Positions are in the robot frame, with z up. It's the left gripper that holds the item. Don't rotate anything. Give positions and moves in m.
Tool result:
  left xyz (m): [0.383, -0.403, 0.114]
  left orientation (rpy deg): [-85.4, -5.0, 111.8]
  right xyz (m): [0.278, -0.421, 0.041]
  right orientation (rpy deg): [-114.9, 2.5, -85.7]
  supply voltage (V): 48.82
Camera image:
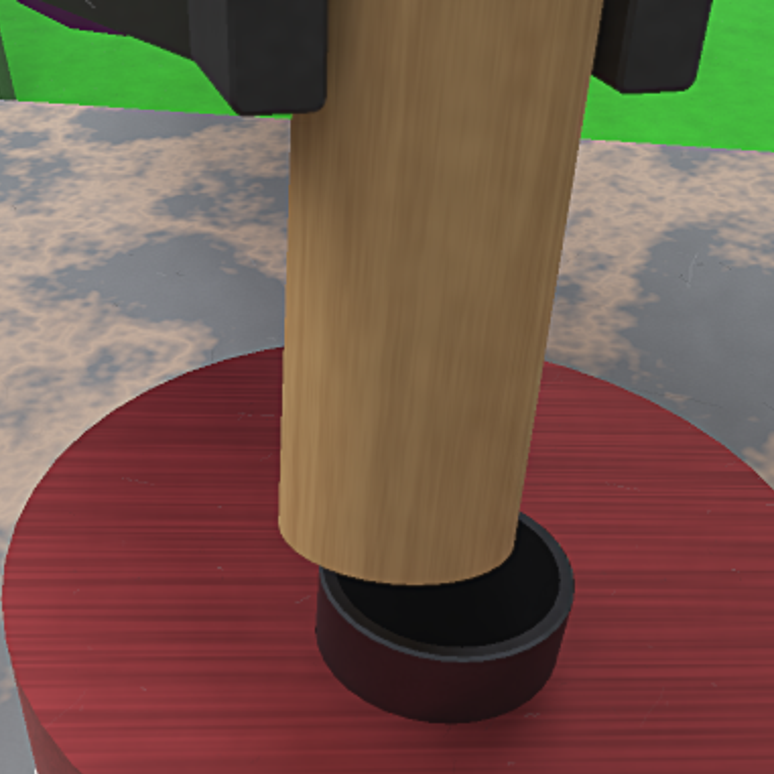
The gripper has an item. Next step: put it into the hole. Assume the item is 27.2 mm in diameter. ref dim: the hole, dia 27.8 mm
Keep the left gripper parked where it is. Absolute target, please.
[0.383, -0.403, 0.114]
